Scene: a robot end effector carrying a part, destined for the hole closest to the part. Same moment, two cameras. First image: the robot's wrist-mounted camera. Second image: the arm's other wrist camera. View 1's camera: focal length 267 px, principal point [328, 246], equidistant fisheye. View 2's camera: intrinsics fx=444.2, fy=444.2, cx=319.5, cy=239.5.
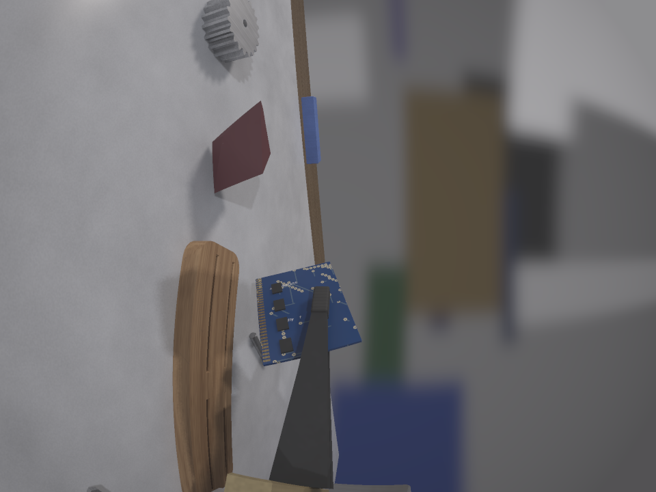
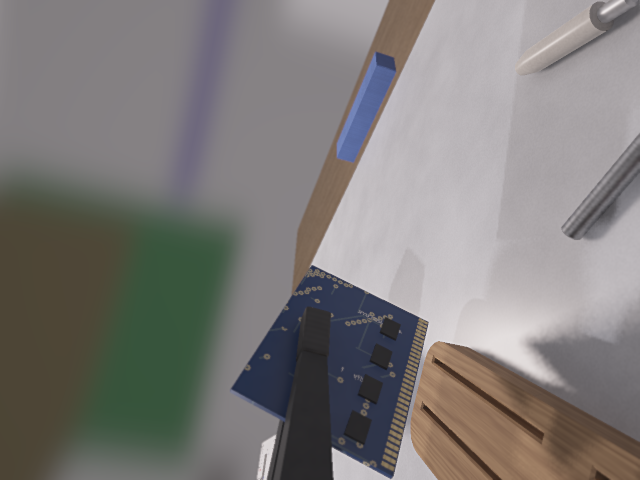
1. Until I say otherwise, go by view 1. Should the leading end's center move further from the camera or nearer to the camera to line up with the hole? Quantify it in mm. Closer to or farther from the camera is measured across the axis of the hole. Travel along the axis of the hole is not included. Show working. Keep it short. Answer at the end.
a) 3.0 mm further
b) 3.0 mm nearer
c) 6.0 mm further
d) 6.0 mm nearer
View 1: leading end at [258, 317], hole at [228, 315]
View 2: leading end at [413, 387], hole at [475, 390]
Let g be the gap along the axis, d the offset away from view 1's camera, and s the offset downward in view 1
s ≈ -0.9 mm
In view 1 it looks 17.0 mm out along the axis: 0.87 g + 0.5 d = 17.0
In view 2 it looks 2.6 mm across the axis (down is positive): -0.96 d + 0.3 s = 2.6
Solving: g = 21.3 mm, d = -3.0 mm
Final answer: a
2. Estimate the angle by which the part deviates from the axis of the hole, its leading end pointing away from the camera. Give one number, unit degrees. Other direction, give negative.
-12
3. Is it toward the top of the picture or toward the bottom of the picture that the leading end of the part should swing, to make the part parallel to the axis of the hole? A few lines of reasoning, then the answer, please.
Leading end at [258, 317]
30 mm back along its center line: [310, 305]
If it were straight, that would be at [310, 321]
The difference has a component of 16.9 px toward the top of the picture
At about 1.82 px/mm, that's 16.9 / 1.82 = 9.3 mm
Its back end leans asin(9.3 / 30) = 18° that way, so its leading end points toward the bottom of the picture
Final answer: up
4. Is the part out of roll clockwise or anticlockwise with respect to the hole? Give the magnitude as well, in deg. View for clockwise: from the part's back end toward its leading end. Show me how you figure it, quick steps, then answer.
Across its leading end, its midline runs from [255, 281] to [263, 363]
Matched to the hole, that would run from [247, 265] to [271, 369]
So it's rolled about 37° clockwise
Final answer: 37° clockwise
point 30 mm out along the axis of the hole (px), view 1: [274, 320]
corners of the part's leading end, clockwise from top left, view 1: [255, 280], [256, 282], [263, 364], [262, 363]
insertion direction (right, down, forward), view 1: [-0.99, -0.01, 0.16]
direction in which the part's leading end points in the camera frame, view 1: [-0.96, 0.23, -0.13]
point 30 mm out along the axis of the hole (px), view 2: [391, 374]
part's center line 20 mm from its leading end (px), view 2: [357, 358]
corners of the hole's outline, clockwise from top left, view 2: [434, 357], [540, 431], [538, 439], [433, 362]
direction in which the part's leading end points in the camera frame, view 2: [0.89, 0.43, -0.11]
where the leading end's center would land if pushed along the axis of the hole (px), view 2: [471, 397]
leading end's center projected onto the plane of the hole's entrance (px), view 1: [226, 313]
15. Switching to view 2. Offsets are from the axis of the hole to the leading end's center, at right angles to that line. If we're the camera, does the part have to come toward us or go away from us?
toward us
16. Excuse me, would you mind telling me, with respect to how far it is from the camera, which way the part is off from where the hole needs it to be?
Too far from the camera
